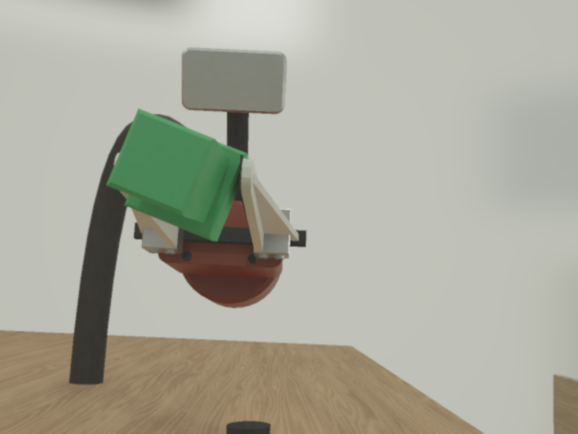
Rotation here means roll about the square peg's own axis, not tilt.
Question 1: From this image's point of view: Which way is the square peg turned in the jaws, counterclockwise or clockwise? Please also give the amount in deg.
19 degrees clockwise
